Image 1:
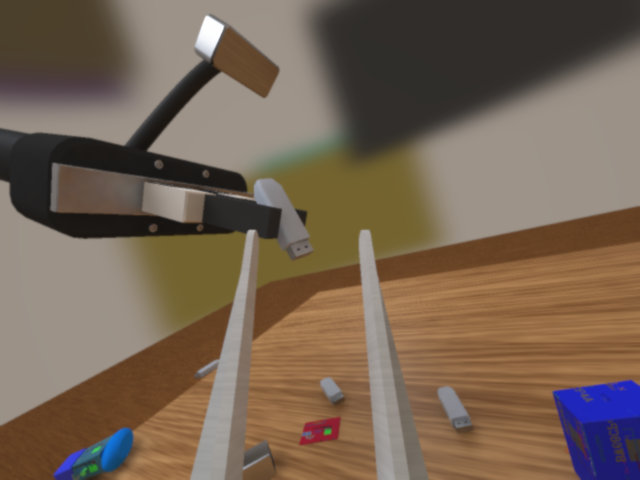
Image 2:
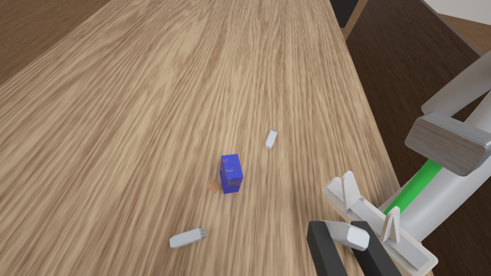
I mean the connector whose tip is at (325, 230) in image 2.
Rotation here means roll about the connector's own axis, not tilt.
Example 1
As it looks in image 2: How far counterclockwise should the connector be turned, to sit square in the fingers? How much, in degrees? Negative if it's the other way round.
+22
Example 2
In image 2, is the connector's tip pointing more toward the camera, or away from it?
away
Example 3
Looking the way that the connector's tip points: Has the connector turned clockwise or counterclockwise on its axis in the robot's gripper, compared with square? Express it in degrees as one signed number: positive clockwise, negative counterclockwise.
+22
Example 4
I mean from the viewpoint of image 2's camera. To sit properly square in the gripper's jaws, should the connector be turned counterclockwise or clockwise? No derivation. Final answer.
counterclockwise
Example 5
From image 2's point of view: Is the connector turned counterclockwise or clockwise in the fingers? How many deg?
clockwise, 22°
